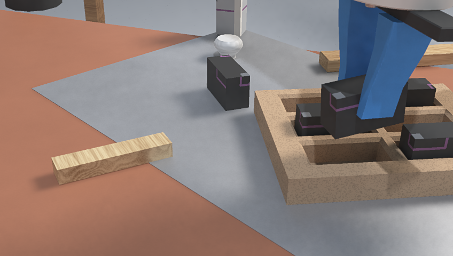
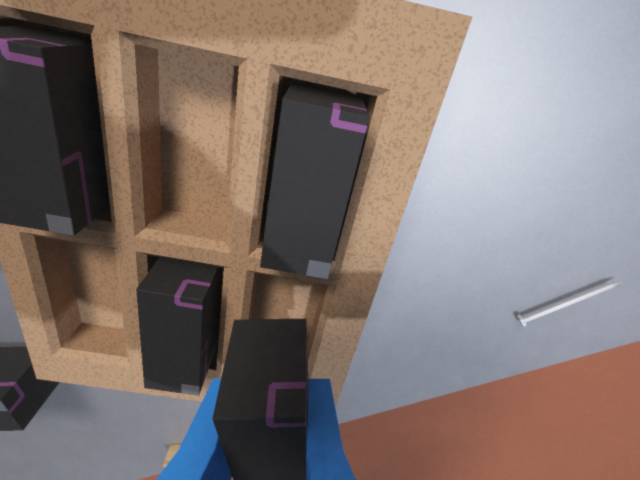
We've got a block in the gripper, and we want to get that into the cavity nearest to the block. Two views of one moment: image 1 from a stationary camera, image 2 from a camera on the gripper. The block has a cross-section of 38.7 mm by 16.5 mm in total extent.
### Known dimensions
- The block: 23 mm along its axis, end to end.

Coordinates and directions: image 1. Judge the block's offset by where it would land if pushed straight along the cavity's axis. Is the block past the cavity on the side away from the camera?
Yes
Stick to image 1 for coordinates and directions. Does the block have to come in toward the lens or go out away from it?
in
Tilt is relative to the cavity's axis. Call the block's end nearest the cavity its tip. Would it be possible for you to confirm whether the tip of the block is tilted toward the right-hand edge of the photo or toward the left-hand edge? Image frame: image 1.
It is tilted toward the right-hand edge.
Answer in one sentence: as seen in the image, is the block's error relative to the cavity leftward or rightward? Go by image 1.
Its error is rightward.
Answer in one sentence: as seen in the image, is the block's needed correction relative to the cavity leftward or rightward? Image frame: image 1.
Its needed correction is leftward.
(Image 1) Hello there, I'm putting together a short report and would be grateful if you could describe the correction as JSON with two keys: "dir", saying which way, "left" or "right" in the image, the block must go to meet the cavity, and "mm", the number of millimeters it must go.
{"dir": "left", "mm": 5.4}
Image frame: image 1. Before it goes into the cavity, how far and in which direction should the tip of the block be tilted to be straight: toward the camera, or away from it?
5.1° toward the camera
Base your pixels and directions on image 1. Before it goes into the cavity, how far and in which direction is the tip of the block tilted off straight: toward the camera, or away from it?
5.1° away from the camera
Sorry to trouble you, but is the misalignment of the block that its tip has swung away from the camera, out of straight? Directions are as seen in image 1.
Yes
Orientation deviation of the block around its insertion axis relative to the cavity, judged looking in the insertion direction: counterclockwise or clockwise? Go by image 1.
counterclockwise
